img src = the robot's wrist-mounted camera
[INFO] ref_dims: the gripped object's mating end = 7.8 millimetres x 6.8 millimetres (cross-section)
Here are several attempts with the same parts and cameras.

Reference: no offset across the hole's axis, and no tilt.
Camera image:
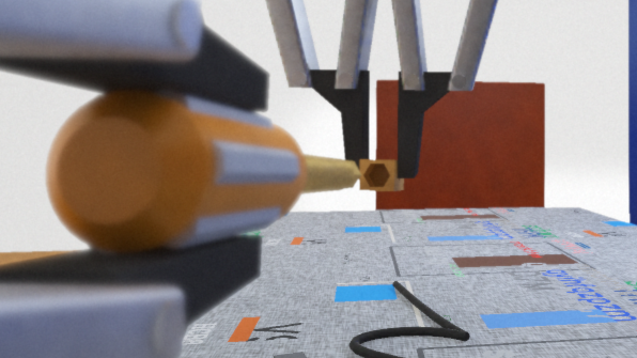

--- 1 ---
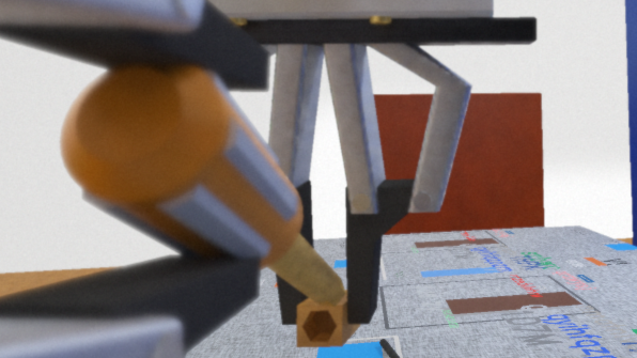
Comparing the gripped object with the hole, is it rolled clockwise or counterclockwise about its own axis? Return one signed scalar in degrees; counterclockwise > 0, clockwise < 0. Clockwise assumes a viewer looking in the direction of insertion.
-7.7
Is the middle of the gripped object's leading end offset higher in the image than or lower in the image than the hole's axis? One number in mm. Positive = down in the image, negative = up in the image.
-9
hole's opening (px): (319, 326)
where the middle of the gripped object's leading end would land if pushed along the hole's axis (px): (334, 288)
